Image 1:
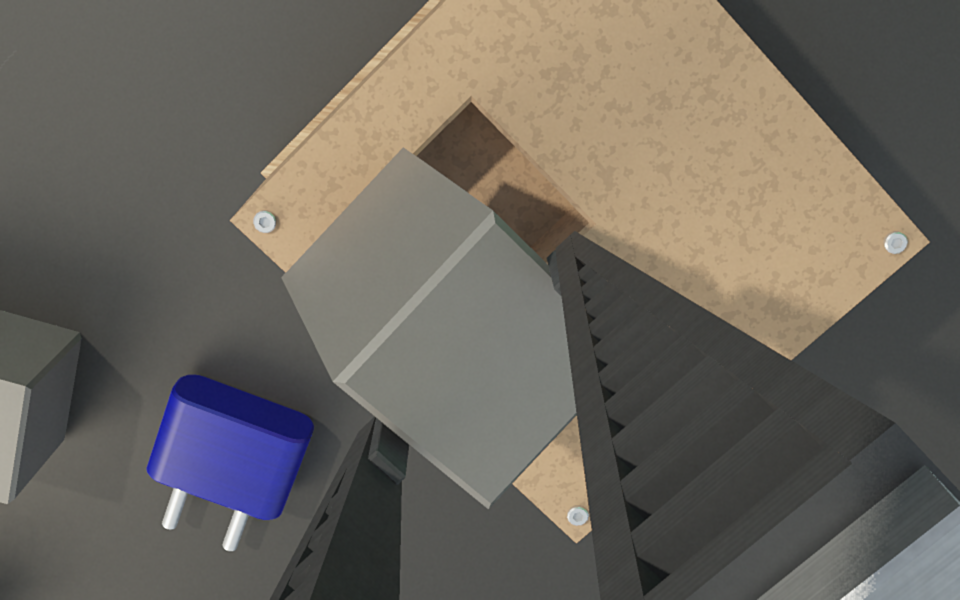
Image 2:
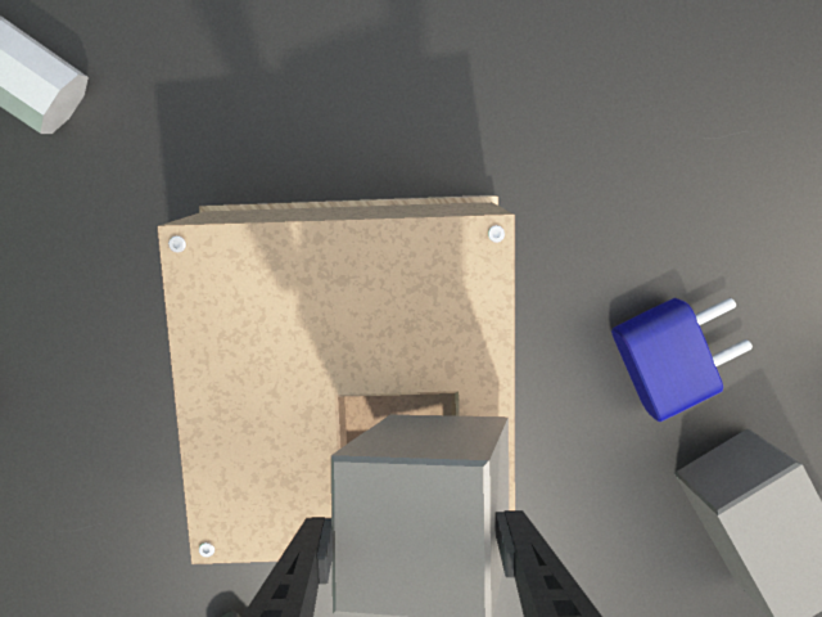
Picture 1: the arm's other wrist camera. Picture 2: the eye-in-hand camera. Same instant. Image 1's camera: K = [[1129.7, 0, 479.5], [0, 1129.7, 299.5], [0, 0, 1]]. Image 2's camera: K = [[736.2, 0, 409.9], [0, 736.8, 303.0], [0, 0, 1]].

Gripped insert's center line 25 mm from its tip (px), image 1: (432,301)
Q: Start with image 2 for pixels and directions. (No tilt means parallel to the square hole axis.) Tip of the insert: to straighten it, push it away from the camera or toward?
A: Toward
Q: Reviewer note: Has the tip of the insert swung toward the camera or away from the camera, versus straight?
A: The tip has swung 12.2° away from the camera.
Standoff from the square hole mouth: 8 mm
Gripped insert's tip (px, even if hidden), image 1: (402,267)
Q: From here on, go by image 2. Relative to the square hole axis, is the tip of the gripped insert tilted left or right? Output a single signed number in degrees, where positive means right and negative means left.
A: 11.3
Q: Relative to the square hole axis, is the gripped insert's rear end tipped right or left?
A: Left
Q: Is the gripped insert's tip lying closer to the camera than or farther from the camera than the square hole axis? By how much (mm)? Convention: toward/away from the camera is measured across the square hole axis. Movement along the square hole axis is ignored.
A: 5 mm farther
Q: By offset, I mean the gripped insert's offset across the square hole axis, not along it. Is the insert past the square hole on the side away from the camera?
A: Yes
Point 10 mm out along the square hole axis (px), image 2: (398,464)
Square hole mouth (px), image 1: (470,222)
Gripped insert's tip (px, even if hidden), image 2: (449,474)
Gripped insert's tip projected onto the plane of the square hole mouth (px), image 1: (405,256)
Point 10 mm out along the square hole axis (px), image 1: (470,233)
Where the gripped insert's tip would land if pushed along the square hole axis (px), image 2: (447,463)
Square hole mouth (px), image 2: (398,451)
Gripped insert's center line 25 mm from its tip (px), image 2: (436,495)
